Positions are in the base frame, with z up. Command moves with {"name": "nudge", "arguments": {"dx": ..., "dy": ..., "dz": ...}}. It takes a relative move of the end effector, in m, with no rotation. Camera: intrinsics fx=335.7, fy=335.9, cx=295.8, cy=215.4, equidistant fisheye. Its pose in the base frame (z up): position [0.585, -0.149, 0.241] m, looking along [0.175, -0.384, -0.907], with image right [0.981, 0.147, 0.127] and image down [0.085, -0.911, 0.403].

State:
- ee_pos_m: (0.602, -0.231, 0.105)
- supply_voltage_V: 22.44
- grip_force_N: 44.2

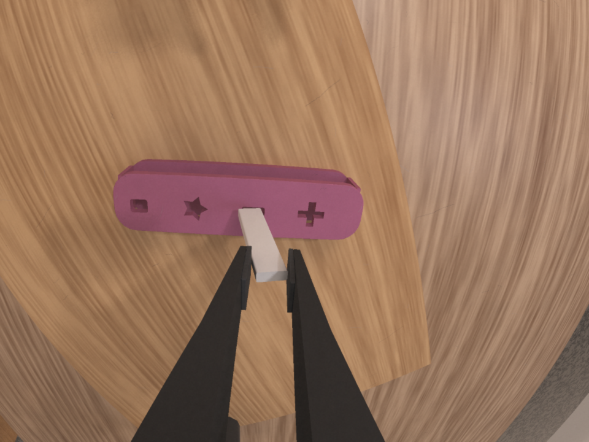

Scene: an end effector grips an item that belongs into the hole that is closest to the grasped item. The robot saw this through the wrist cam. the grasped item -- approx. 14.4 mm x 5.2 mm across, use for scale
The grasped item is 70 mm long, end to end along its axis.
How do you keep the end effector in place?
{"name": "nudge", "arguments": {"dx": 0.000, "dy": 0.000, "dz": 0.000}}

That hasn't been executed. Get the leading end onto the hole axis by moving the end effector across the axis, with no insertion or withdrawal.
{"name": "nudge", "arguments": {"dx": 0.003, "dy": -0.003, "dz": 0.000}}
